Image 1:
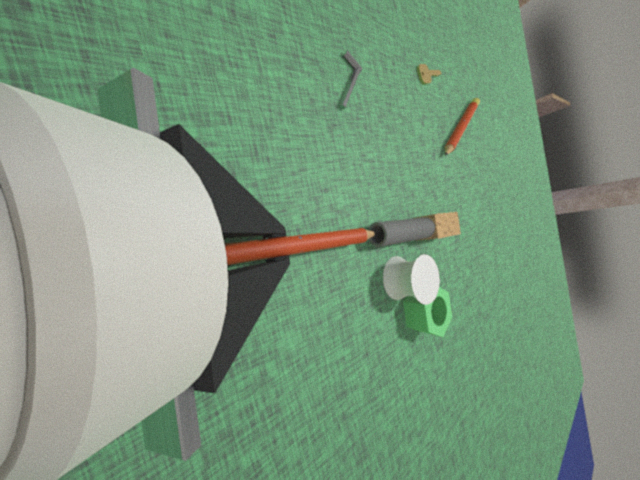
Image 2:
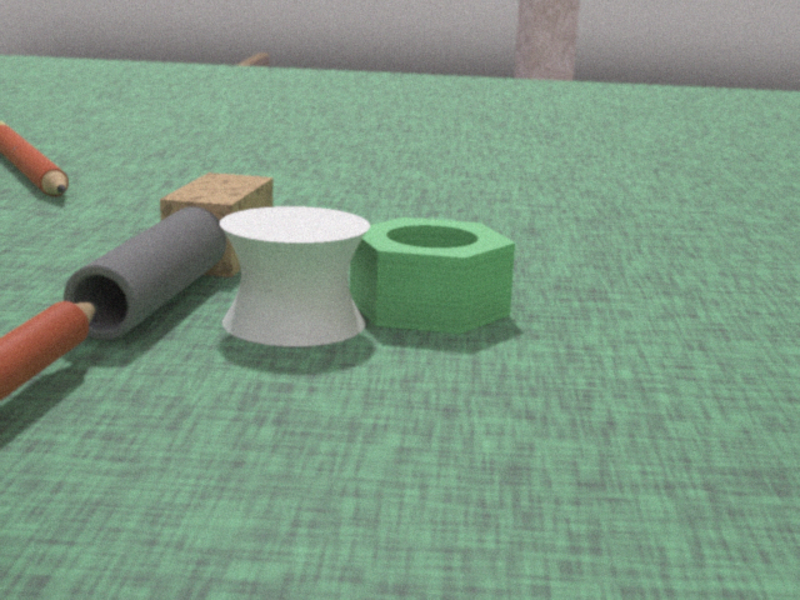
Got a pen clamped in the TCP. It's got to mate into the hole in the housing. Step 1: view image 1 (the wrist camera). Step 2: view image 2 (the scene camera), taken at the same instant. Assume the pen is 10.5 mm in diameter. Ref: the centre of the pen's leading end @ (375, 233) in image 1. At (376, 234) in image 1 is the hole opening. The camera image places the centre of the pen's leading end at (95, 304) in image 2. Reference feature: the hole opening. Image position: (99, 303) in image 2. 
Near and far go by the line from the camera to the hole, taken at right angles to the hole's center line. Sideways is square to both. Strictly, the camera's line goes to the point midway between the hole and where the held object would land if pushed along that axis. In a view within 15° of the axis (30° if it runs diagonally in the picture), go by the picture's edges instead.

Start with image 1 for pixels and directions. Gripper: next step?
It's lined up and straight, so push it straight in.
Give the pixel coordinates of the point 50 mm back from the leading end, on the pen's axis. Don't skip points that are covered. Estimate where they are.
(322, 240)
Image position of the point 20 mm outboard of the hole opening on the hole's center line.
(357, 237)
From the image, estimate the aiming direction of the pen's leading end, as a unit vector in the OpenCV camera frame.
[0.80, -0.11, 0.59]
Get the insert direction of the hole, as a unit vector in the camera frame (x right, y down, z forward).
[0.80, -0.11, 0.59]
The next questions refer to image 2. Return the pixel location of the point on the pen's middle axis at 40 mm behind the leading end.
(12, 361)
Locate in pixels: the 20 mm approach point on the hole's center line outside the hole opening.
(60, 329)
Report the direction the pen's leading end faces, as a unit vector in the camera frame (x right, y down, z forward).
[0.19, -0.29, 0.94]
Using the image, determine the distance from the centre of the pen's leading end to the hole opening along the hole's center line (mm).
0.2 mm
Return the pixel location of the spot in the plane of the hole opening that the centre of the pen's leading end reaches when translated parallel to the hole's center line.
(95, 304)
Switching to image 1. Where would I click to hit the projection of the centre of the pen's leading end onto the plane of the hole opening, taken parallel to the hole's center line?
(376, 233)
